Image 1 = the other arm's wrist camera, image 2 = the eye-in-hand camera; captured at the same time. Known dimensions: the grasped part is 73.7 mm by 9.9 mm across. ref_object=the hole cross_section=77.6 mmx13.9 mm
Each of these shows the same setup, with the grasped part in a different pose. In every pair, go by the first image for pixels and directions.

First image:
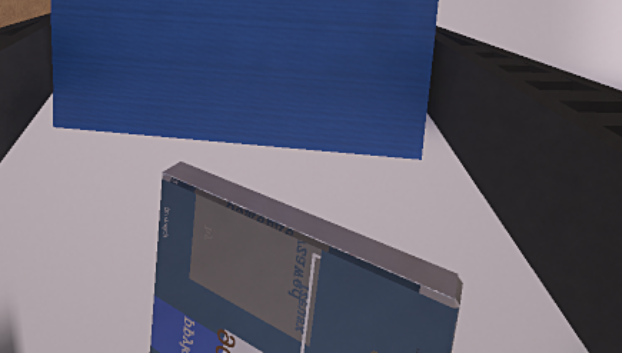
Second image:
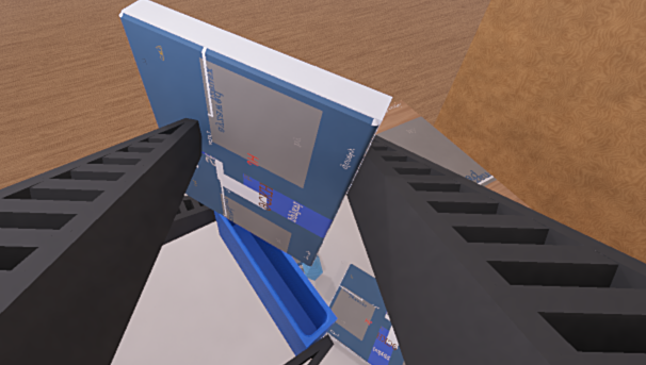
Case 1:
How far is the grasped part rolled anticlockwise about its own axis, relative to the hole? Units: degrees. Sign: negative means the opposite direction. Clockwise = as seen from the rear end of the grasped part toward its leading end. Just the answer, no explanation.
25
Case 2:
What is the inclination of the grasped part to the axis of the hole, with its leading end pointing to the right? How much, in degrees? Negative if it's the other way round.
3
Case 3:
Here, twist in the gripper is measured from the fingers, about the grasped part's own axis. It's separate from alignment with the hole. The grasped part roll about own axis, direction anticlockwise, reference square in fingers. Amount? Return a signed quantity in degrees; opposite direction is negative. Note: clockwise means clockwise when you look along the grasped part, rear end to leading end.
-28
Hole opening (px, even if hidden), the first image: (234, 126)
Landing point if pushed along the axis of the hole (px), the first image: (296, 137)

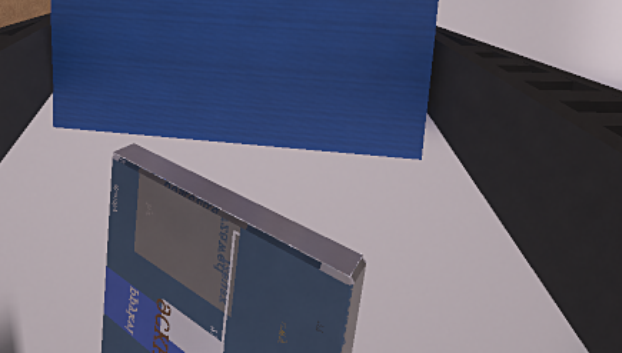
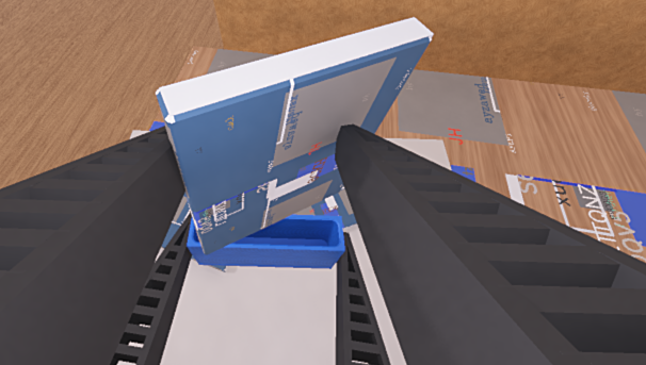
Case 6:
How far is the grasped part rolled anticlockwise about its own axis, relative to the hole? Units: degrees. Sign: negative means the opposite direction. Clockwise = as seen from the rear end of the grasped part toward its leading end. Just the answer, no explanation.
28
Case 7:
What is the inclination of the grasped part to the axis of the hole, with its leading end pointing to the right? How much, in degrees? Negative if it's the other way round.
3
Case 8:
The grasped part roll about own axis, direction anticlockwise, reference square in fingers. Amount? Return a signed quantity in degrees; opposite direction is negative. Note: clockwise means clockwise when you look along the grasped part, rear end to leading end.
28
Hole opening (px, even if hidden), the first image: (234, 126)
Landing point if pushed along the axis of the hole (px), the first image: (224, 121)
